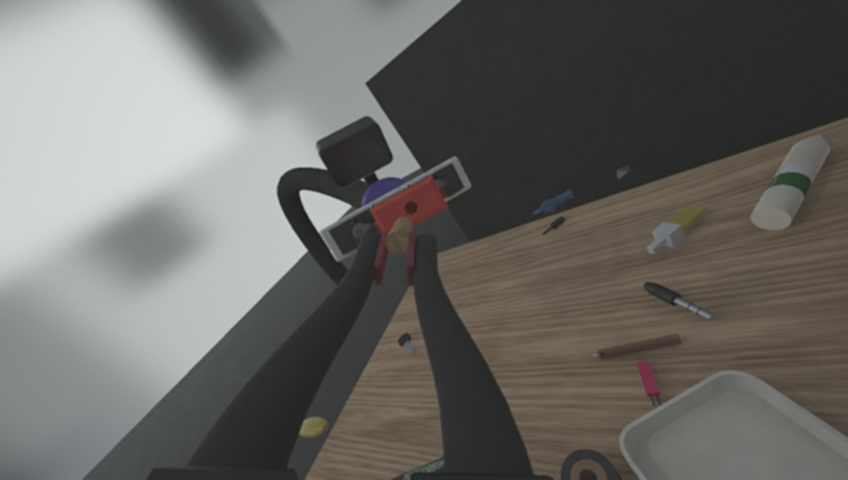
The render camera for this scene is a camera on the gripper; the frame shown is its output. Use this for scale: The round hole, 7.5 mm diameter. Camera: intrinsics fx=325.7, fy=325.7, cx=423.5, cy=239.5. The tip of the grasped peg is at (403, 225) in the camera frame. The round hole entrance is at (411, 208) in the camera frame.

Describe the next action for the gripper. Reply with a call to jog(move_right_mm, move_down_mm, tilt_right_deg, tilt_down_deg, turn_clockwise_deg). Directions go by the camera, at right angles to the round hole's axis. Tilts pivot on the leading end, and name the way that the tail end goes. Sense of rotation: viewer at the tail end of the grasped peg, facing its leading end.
jog(0.0, 0.0, 0, 0, 0)
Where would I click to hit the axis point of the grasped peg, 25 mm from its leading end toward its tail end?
(398, 239)
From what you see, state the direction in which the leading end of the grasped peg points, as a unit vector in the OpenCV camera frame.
[0.01, -0.20, 0.98]
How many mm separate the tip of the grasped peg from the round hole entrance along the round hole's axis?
Hard to tell when looking along the axis: about 51 to 70 mm. A look from the side would settle it.
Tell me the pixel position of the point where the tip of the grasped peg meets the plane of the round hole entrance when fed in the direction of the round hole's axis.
(411, 208)
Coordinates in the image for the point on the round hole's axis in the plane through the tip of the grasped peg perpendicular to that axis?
(403, 225)
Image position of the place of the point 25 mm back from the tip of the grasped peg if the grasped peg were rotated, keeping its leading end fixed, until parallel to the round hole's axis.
(398, 239)
